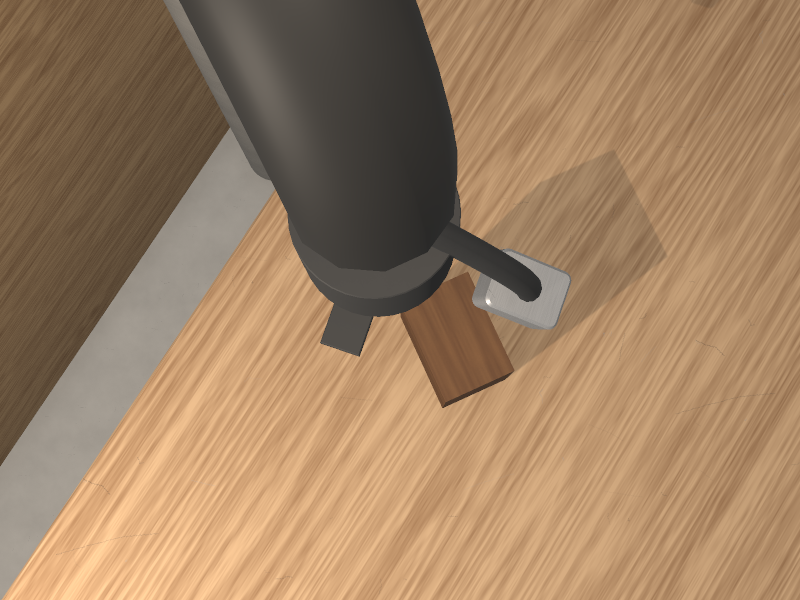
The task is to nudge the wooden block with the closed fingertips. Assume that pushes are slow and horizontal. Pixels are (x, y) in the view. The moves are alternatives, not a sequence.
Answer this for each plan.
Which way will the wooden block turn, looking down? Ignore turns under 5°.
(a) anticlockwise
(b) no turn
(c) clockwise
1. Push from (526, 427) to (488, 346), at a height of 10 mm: a
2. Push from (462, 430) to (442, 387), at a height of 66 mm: c
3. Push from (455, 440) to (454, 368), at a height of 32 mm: b
